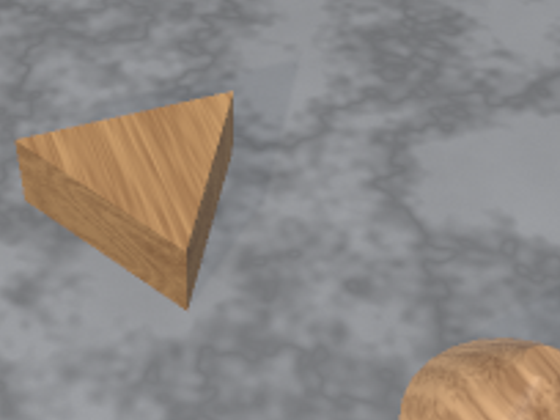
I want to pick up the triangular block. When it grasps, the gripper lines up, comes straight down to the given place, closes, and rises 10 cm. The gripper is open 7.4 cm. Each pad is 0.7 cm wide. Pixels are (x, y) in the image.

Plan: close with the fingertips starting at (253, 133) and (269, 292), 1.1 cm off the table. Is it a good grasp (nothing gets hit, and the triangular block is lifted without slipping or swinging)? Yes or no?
No
